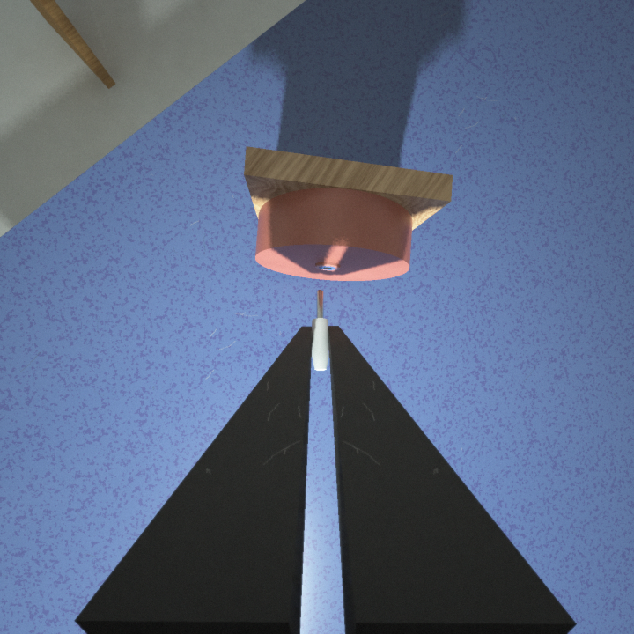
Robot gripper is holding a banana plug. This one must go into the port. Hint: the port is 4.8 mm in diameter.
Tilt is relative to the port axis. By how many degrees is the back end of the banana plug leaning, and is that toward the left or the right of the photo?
4°, toward the right.
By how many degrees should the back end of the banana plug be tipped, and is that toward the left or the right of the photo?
4°, toward the left.
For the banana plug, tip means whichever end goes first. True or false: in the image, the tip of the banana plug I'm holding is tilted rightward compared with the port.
False
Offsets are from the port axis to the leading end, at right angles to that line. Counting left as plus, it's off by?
3.4 mm
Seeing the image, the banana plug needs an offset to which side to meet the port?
The right
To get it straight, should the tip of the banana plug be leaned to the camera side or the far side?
Lean it 17° to the camera side.
